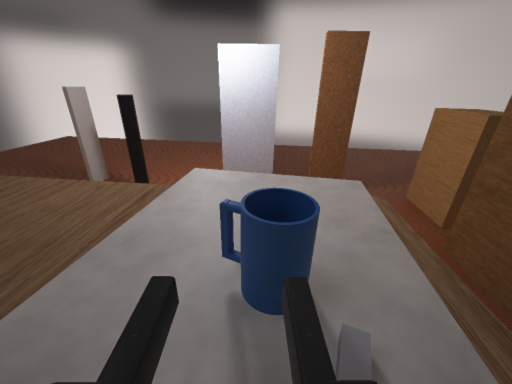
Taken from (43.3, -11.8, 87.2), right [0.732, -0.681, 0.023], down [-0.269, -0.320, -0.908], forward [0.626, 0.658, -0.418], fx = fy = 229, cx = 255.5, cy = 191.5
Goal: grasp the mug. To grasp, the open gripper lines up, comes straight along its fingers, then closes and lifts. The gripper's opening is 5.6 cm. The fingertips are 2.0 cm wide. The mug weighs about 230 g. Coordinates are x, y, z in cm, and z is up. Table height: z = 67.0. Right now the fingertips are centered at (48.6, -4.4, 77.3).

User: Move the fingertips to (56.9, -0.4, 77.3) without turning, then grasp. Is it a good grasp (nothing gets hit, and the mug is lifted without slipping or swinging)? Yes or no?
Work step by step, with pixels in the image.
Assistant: Open fingertips: (246, 210) and (310, 211)
Their height above the table: 10.3 cm
Way in: a finger hits the mug at (313, 217).
Answer: No

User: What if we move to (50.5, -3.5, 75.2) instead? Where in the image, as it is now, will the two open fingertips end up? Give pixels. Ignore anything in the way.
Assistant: (203, 288) and (288, 288)

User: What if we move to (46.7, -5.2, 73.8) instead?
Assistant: (159, 364) and (265, 364)

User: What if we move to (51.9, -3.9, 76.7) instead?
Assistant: (222, 263) and (308, 264)

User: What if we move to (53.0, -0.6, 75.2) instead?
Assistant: (211, 250) and (280, 250)
